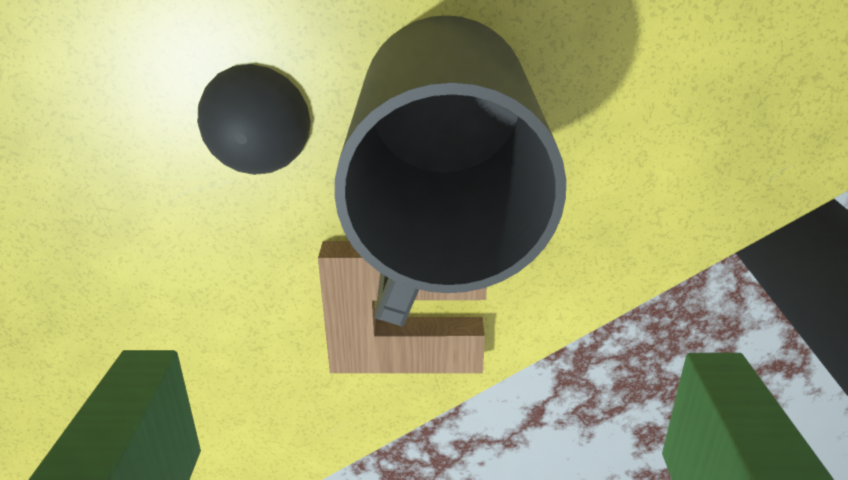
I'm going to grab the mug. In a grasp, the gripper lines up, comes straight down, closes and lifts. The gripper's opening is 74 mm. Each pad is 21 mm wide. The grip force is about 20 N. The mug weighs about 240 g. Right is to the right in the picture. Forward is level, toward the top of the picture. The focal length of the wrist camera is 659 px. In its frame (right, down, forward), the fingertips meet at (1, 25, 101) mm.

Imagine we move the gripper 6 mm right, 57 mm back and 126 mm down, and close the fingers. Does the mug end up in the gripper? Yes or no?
No
